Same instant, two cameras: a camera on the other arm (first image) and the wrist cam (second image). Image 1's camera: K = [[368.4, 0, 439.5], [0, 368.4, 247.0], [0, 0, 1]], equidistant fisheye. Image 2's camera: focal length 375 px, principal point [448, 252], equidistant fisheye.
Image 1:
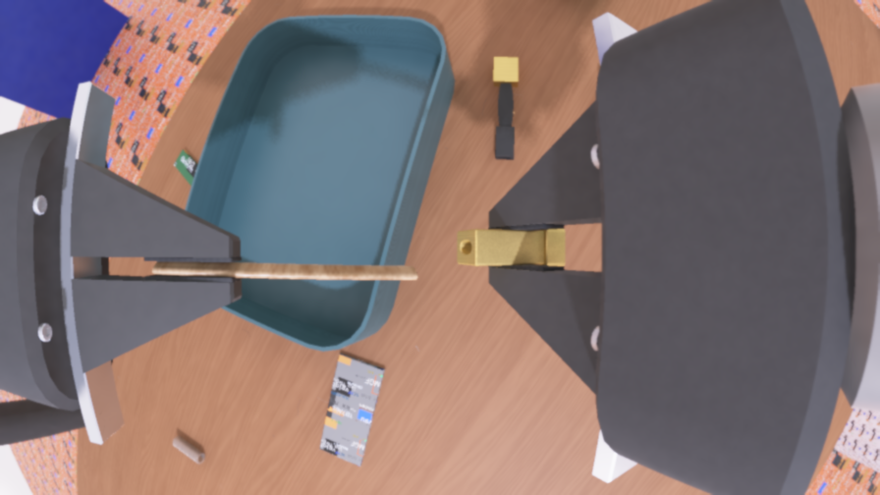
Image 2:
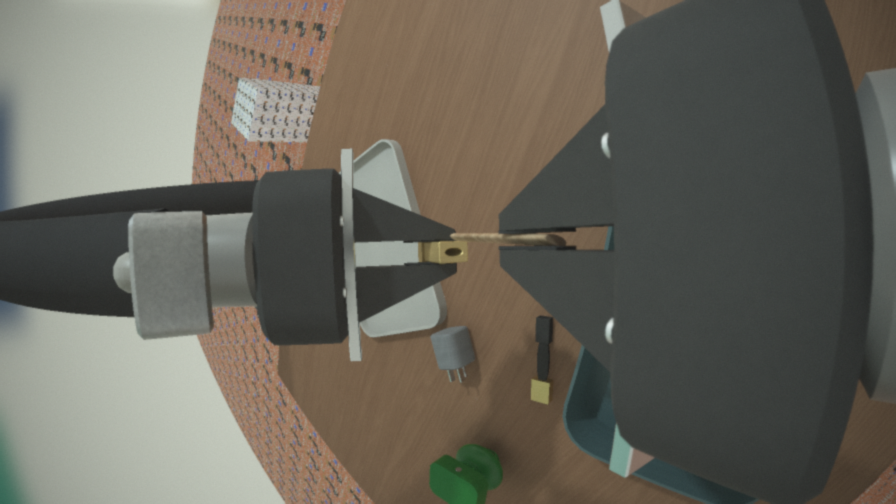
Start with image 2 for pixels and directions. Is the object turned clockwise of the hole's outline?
Yes.
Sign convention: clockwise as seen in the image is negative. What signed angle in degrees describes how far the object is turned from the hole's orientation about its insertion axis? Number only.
-15.1
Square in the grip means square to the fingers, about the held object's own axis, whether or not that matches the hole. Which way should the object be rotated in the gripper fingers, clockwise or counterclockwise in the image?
Counterclockwise
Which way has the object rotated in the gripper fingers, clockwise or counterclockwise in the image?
Clockwise
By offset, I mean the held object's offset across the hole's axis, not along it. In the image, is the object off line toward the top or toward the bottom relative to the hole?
Toward the top
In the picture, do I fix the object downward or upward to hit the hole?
Fix it downward in the picture.
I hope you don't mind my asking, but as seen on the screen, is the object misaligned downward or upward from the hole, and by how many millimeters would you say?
Upward, 6.9 mm
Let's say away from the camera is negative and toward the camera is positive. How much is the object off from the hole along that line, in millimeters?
+5.1 mm
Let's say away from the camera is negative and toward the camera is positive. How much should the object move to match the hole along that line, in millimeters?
-5.1 mm
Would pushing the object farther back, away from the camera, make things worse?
No
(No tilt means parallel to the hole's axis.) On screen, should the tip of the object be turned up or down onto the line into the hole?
down
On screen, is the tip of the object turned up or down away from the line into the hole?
up
